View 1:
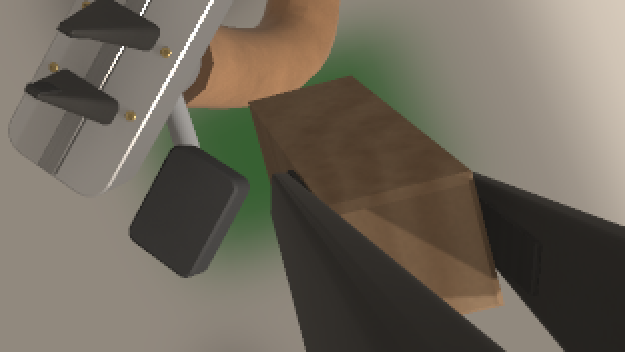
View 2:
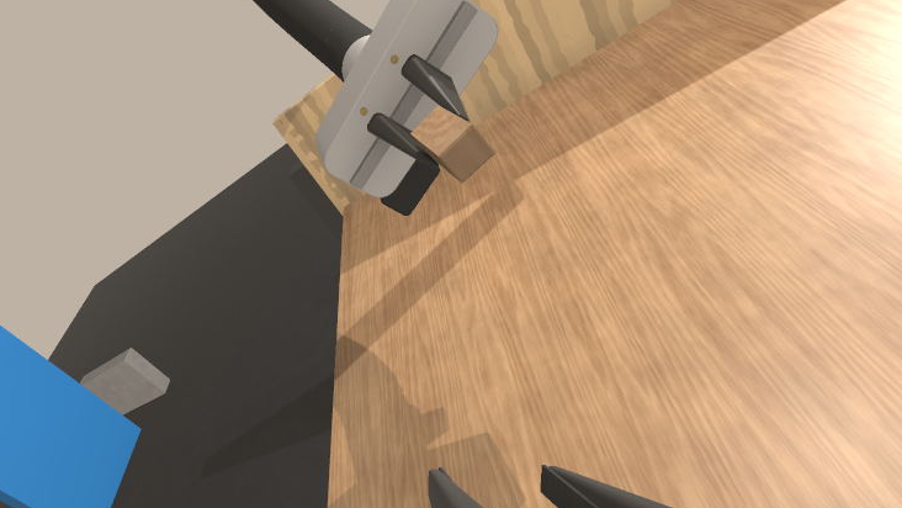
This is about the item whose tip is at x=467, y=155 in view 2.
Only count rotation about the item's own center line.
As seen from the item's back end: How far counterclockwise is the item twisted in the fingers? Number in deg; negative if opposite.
15
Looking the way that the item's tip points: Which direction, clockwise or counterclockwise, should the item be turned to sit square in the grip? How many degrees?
clockwise, 15 degrees
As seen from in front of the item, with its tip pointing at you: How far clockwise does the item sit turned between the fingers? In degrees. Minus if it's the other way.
15
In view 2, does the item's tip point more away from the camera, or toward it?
toward
